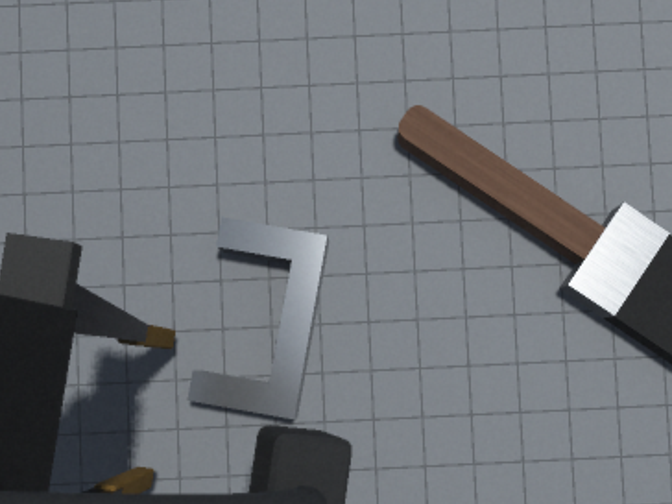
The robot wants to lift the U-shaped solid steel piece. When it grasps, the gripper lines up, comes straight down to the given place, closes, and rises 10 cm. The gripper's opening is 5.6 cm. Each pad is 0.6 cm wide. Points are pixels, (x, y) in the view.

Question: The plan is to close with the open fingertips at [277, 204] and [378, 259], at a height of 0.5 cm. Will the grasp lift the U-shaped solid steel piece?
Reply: No.
